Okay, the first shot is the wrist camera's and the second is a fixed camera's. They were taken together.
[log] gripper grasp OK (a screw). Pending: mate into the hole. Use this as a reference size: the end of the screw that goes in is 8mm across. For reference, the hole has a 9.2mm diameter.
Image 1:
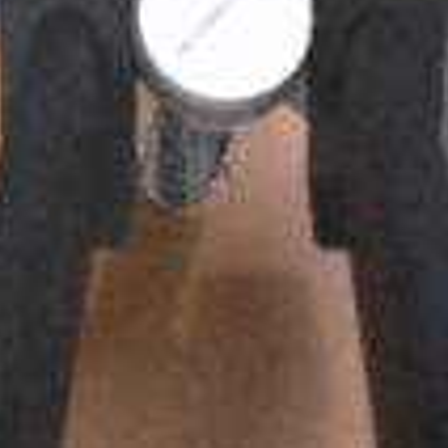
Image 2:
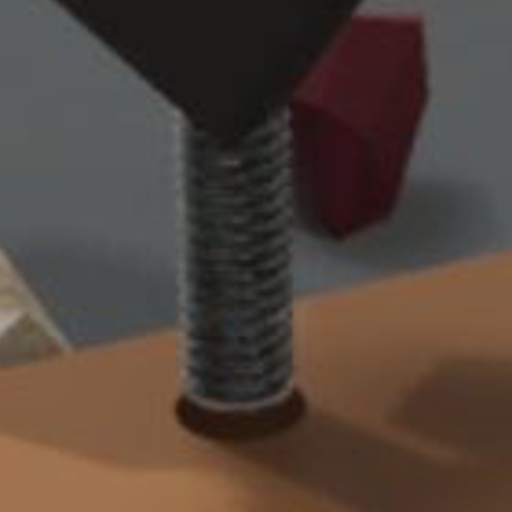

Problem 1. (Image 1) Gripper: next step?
Swing the screw's top 5.7° to the left, pivoting on its tip. Shift the screw 0.7 mm to the right. Then guide it straight in.
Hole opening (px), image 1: (184, 175)
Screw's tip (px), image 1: (177, 172)
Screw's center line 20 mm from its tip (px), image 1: (195, 113)
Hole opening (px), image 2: (240, 407)
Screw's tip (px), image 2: (237, 389)
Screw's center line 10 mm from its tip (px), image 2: (234, 252)
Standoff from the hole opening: 1.8 mm
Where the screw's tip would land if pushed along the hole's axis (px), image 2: (238, 412)
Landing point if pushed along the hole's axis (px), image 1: (178, 177)
